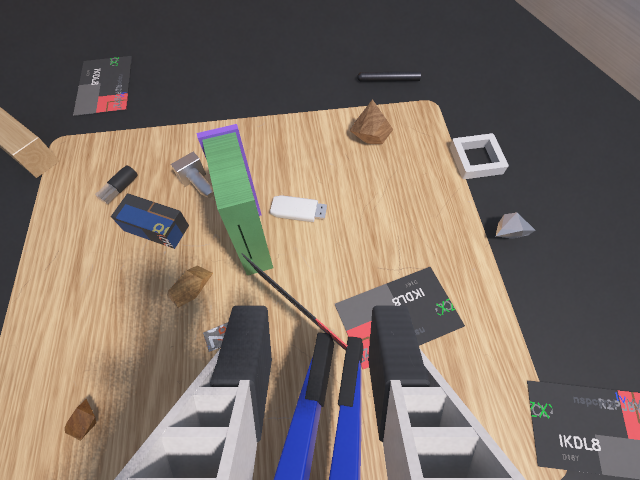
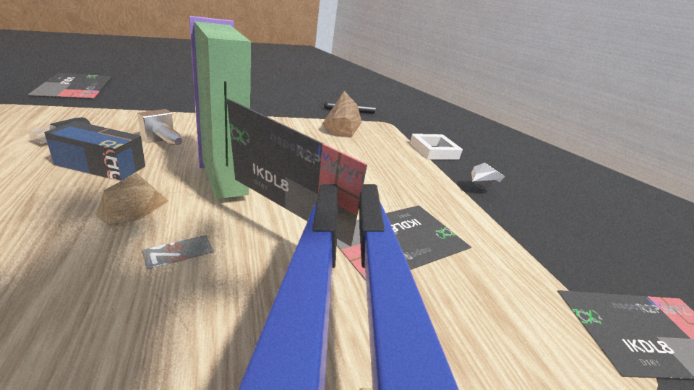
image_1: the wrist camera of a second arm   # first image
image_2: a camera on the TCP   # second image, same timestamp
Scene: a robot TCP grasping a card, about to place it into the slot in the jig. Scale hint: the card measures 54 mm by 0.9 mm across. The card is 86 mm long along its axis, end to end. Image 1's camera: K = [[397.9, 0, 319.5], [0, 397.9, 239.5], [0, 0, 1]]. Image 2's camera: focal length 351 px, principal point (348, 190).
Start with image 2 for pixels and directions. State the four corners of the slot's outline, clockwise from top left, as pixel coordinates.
(224, 82), (226, 82), (228, 166), (225, 166)
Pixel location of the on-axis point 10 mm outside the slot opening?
(229, 133)
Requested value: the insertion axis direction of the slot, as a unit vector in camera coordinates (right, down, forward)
[-0.45, -0.51, 0.73]
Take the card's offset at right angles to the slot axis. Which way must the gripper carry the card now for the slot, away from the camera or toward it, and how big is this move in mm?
Toward the camera, 3.2 mm.
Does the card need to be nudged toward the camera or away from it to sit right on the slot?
Toward it
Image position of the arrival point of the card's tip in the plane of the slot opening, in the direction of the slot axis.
(226, 132)
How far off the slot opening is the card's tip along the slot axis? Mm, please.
14.6 mm
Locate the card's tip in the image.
(231, 142)
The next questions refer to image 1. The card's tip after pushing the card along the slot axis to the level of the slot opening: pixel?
(247, 246)
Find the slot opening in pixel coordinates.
(245, 244)
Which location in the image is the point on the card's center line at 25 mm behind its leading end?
(277, 287)
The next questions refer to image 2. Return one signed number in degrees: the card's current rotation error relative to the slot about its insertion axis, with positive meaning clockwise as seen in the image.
-8.0
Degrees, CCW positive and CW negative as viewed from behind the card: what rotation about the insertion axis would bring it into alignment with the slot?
-8.0°
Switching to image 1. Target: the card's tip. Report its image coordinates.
(251, 264)
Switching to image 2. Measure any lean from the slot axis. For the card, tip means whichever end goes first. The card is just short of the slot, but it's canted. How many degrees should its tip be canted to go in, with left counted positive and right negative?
-26.9°
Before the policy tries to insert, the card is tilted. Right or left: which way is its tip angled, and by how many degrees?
Left, 26.9 degrees
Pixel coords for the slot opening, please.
(226, 127)
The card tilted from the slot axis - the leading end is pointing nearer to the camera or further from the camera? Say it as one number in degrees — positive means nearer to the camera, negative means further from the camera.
17.6
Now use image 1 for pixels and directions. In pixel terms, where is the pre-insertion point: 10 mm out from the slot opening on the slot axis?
(248, 256)
